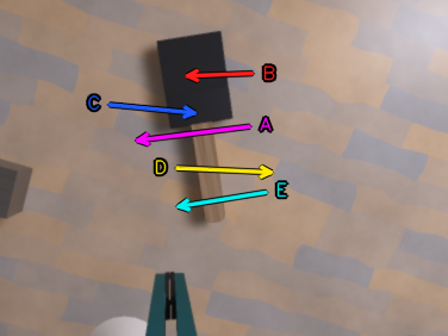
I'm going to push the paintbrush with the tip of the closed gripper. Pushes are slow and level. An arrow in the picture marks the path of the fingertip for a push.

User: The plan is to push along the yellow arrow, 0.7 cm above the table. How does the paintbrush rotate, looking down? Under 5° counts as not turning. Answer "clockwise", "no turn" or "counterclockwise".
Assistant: counterclockwise
